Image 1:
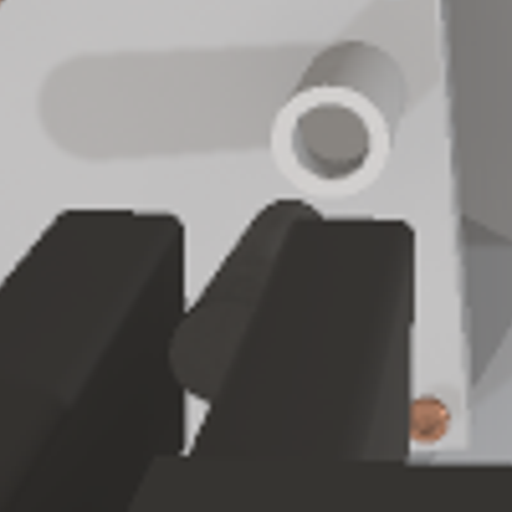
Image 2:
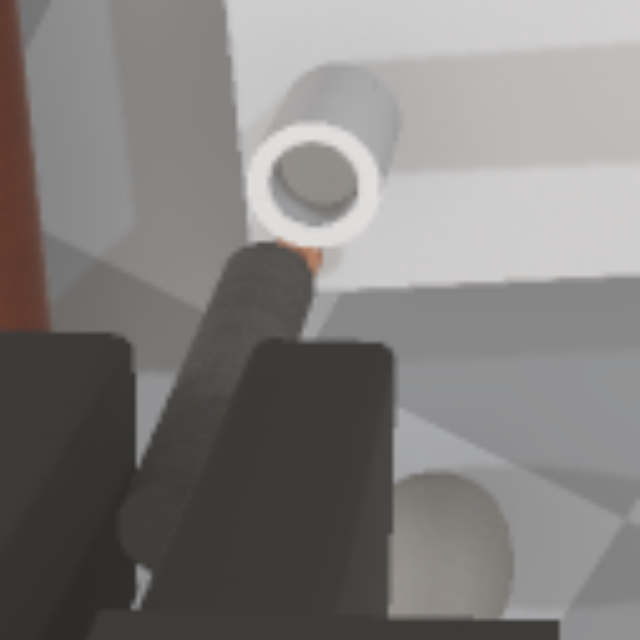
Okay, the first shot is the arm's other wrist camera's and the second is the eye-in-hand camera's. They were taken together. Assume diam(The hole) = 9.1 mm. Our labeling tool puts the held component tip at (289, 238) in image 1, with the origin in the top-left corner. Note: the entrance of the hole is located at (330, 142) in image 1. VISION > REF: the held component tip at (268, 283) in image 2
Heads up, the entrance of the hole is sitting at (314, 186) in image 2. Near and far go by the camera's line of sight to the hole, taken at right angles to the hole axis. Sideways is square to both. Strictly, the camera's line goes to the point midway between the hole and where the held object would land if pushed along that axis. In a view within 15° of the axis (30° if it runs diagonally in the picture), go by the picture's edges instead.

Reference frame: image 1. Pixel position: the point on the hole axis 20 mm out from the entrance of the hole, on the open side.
(301, 199)

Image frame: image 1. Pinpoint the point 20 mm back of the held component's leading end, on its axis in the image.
(254, 299)

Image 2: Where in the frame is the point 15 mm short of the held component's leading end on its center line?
(232, 378)

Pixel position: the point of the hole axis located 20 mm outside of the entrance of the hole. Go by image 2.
(283, 261)

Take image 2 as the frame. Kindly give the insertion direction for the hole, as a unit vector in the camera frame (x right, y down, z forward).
[-0.04, -0.26, 0.96]

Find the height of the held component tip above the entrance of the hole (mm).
27.8

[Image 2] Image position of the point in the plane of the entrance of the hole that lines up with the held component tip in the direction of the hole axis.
(313, 174)

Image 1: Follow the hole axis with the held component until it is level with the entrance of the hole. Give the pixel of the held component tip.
(330, 152)

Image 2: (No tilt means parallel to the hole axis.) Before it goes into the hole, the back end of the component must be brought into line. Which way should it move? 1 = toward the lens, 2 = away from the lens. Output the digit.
1

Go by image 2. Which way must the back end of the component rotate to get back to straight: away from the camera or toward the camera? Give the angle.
Toward the camera, 6°

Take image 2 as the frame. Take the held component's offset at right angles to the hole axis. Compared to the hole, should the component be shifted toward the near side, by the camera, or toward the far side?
Toward the far side, 1.2 mm.

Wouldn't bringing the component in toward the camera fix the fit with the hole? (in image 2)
No
